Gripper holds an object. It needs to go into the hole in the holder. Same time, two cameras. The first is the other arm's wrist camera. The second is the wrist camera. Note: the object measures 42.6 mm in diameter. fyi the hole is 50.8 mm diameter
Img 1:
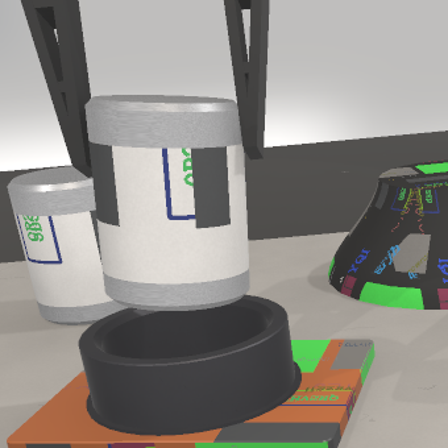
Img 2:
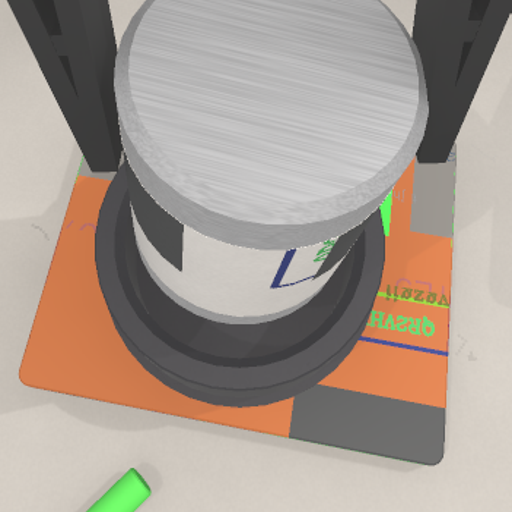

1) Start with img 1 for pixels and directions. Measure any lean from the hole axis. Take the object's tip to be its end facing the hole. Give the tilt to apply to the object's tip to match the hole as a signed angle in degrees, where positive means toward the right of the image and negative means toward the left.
+6°

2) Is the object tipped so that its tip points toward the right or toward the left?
Its tip points toward the left.

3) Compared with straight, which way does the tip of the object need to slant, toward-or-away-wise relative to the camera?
Away from the camera

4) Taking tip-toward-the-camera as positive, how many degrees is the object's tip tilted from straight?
2 degrees

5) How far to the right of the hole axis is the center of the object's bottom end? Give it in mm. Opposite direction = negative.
0.0

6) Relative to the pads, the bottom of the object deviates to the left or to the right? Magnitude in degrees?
8° left

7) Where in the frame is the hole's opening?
[185, 325]

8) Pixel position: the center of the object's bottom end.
[179, 294]

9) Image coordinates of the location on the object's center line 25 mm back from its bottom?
[173, 211]

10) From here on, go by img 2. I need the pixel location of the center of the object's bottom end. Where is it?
[239, 220]

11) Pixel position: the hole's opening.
[239, 234]

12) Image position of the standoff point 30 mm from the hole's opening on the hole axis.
[238, 186]

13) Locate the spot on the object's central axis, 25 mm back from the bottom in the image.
[251, 168]

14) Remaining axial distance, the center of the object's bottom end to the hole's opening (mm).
10.1 mm

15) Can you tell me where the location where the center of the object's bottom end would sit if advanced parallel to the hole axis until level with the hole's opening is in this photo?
[239, 234]

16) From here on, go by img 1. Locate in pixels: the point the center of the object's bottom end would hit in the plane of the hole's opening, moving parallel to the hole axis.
[185, 325]
